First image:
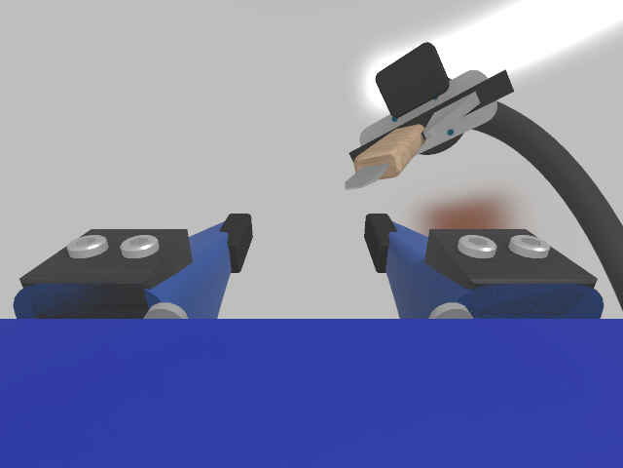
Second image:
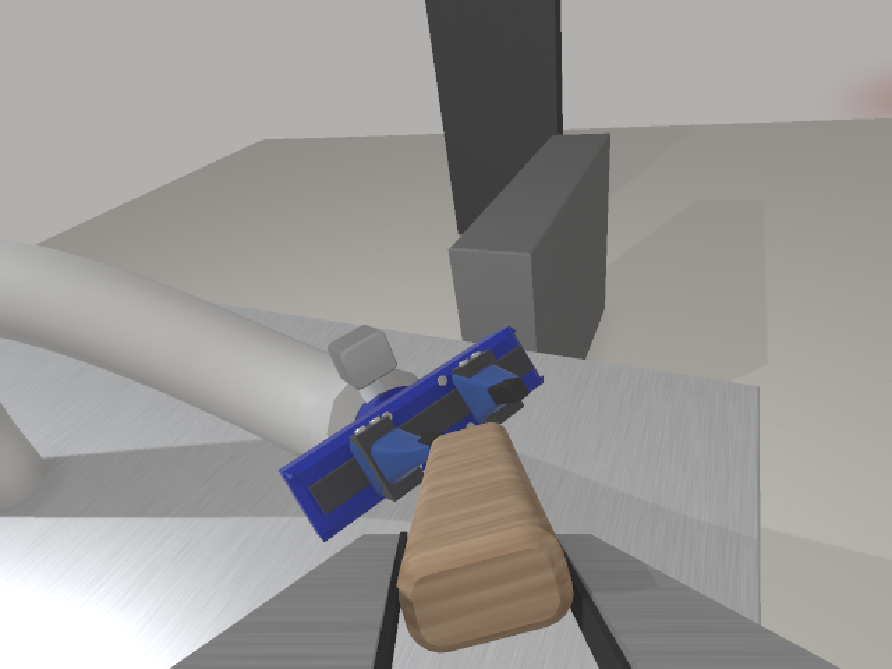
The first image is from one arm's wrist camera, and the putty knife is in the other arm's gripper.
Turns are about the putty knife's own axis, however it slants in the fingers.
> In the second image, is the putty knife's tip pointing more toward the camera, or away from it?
away
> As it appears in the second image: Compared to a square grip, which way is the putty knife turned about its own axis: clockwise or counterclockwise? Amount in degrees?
counterclockwise, 16 degrees
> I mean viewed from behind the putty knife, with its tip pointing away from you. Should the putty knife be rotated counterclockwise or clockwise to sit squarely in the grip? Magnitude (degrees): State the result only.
clockwise, 16 degrees
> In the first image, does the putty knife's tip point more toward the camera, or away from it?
toward
